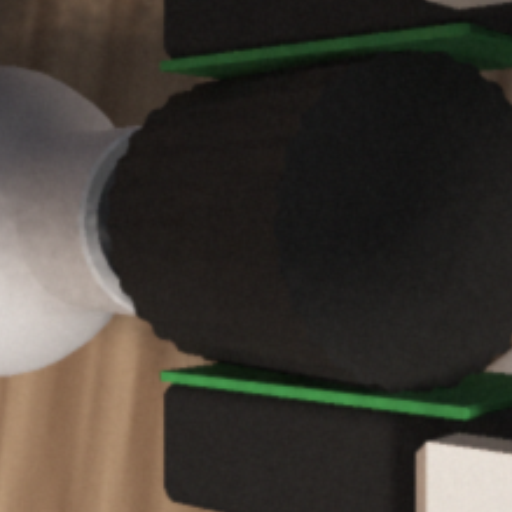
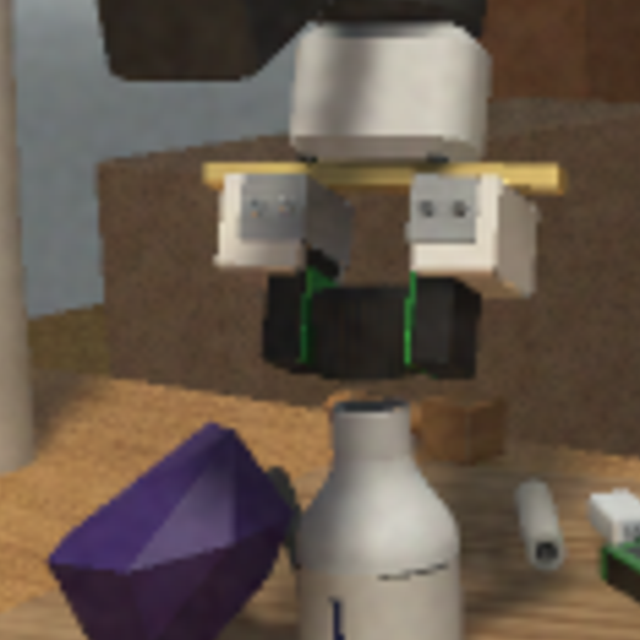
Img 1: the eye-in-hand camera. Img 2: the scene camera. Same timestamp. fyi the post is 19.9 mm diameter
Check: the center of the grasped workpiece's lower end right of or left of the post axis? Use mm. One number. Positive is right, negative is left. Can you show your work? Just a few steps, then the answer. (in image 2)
Leading end at [369, 371], post at [370, 405]
Gap along the axis ≈ 8.6 mm
Pushed straight on, it lands at [370, 405]
Its miss has a component of 0.3 px right
Scale that way ≈ 4.05 px/mm
Offset = 0.3 / 4.05 = 0.1 mm
=> 0.1

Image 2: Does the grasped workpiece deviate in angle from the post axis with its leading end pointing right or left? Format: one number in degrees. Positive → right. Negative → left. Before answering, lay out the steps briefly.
Leading end at [369, 371]
10 mm back along its center line: [367, 331]
If it were straight, that would be at [367, 332]
The difference has a component of 0.0 px right
At about 4.07 px/mm, that's 0.0 / 4.07 = 0.0 mm
Its tail end leans asin(0.0 / 10) = 0° that way
=> 0
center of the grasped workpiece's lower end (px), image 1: [229, 221]
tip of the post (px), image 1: [167, 220]
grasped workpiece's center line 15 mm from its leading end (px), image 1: [363, 221]
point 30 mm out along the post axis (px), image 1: [433, 221]
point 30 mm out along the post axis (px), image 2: [364, 286]
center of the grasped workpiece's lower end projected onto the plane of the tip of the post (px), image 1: [168, 221]
